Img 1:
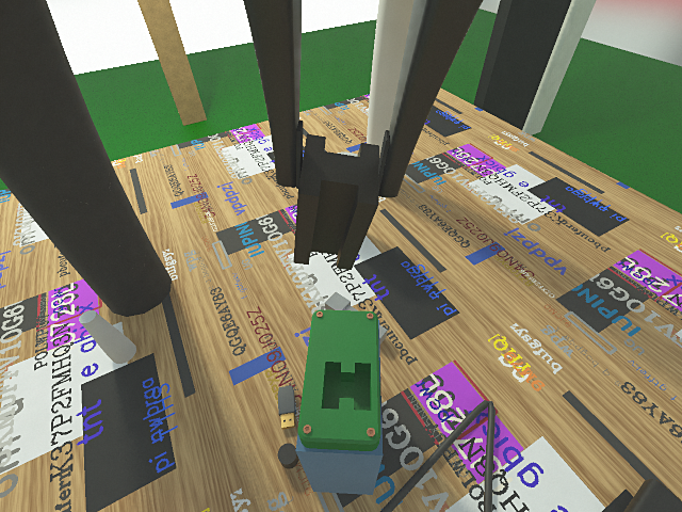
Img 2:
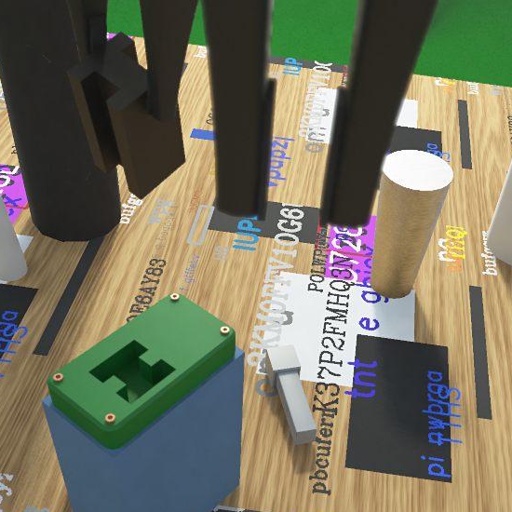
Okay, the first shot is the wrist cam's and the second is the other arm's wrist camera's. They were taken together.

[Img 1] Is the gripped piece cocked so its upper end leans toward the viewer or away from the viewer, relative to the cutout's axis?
Toward
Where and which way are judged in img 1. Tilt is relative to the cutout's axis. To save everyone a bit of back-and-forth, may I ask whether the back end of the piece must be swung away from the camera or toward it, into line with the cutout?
Away
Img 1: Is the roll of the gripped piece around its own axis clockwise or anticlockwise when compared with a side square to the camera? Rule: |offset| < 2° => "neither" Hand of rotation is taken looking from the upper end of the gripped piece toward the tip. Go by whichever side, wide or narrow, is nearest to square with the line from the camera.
Anticlockwise
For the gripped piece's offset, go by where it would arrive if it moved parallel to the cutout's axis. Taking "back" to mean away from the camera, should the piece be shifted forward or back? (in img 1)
forward
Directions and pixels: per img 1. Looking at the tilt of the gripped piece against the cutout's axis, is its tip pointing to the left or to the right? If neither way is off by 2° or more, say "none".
Left
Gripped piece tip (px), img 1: (325, 241)
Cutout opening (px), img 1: (347, 384)
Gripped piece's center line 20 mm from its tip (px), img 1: (330, 216)
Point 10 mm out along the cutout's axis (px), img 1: (347, 377)
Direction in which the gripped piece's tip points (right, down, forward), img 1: [-0.15, 0.45, 0.88]
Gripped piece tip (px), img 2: (140, 163)
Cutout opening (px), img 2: (132, 370)
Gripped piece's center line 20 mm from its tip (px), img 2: (133, 128)
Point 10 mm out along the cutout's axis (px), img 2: (130, 356)
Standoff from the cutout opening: 95.3 mm
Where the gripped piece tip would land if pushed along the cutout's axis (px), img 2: (156, 332)
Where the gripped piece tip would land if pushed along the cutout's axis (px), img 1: (333, 346)
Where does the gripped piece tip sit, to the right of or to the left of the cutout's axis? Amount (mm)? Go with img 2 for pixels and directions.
Right, 12.8 mm
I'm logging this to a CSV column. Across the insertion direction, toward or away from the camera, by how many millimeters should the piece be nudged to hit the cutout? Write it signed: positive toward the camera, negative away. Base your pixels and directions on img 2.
23.0
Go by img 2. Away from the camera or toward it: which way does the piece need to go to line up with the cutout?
toward
